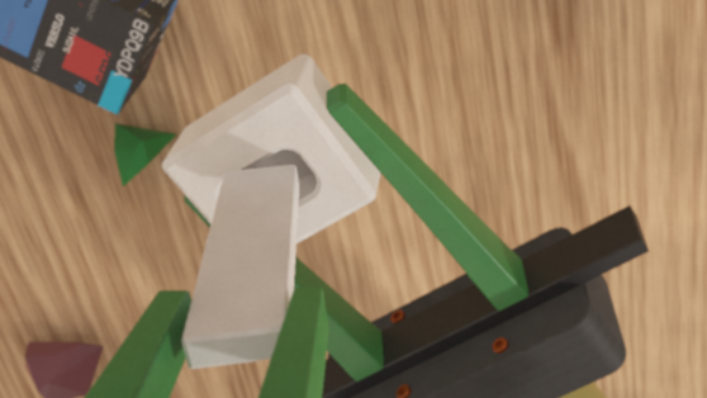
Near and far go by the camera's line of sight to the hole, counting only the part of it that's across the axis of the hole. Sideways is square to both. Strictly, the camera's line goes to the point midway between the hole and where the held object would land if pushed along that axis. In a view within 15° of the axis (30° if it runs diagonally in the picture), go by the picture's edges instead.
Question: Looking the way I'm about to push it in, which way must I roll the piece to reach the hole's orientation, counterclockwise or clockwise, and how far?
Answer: Counterclockwise, 28°.
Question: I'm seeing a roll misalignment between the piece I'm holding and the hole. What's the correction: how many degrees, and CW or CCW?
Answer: 28° CCW
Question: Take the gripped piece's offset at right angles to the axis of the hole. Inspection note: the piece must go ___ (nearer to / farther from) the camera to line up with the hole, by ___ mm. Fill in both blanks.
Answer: Farther from, 3.0 mm
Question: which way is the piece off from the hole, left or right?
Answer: left
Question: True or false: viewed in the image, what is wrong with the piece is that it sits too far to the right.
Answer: False
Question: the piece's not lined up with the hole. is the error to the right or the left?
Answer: to the left
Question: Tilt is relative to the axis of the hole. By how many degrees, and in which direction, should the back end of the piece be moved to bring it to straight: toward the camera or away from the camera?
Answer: 9°, away from the camera
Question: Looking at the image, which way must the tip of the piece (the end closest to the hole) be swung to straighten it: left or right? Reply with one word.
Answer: right
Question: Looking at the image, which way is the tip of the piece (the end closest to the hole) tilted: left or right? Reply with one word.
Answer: left
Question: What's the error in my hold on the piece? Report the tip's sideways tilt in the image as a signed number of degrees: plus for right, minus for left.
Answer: -5°
